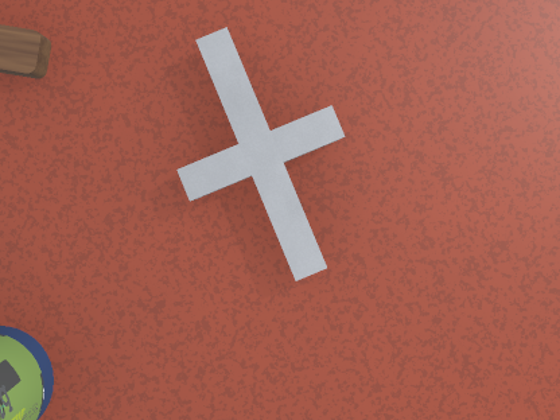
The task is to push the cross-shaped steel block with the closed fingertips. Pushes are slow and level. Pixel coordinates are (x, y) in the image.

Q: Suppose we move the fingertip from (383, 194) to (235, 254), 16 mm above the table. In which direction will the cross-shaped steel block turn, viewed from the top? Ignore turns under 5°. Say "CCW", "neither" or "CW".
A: CW
